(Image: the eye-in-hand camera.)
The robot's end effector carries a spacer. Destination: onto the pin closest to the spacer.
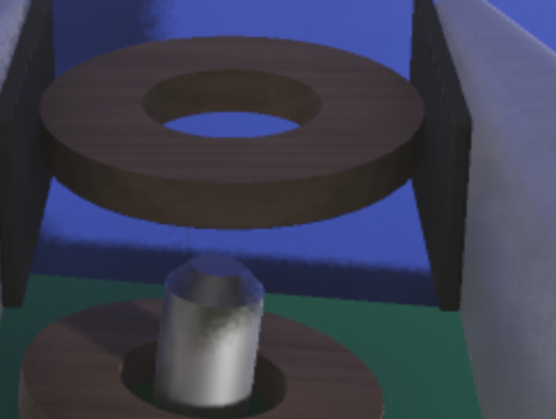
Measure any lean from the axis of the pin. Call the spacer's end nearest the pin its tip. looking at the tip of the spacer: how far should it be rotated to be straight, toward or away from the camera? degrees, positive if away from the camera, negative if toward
-4.3°
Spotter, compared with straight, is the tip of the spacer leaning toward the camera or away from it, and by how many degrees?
Away from the camera, 4.3°
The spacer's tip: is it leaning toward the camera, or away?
away
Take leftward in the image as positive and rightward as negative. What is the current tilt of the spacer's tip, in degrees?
-6.2°
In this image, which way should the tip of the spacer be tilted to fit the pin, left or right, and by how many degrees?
Left, 6.2 degrees
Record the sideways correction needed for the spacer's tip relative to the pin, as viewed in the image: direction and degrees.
Left, 6.2°
